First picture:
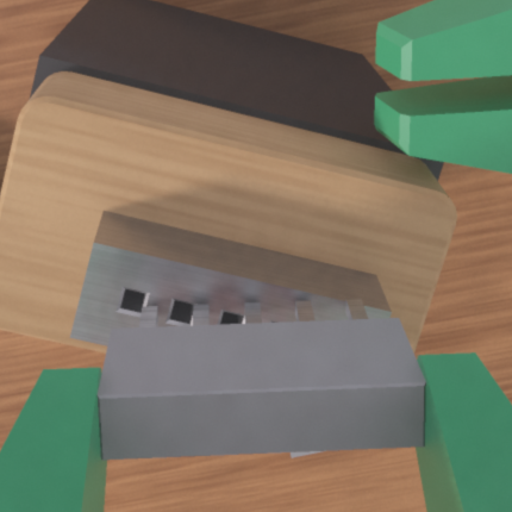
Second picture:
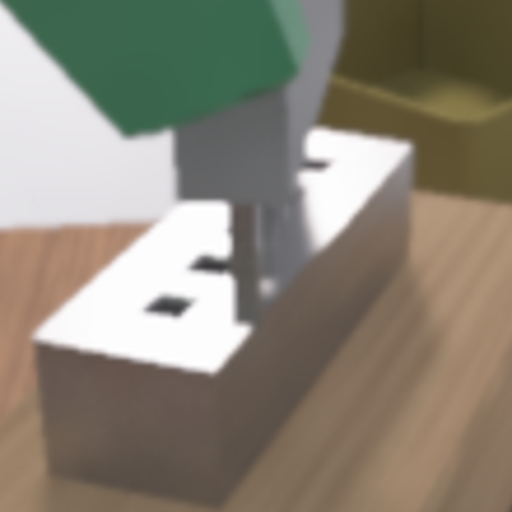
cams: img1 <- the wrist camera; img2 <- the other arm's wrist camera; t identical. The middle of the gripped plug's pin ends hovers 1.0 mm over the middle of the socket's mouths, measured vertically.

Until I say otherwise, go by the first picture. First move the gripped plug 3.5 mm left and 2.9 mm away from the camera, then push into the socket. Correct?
No. Roll the gripped plug 16.2 deg clockwise, as seen from its tail end. Then make that move, and push it straight in.
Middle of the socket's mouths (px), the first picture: x=231, y=324
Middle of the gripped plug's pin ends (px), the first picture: x=252, y=309
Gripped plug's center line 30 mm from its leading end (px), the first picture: x=262, y=419
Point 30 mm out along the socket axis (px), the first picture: x=236, y=437
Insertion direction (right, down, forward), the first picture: [-0.03, -0.20, 0.98]
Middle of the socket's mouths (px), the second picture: x=249, y=227
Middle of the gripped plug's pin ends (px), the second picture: x=274, y=234
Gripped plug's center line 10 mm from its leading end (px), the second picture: x=271, y=138
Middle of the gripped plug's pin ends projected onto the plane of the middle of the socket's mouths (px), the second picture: x=275, y=244
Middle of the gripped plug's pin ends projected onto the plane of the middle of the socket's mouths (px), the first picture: x=251, y=306
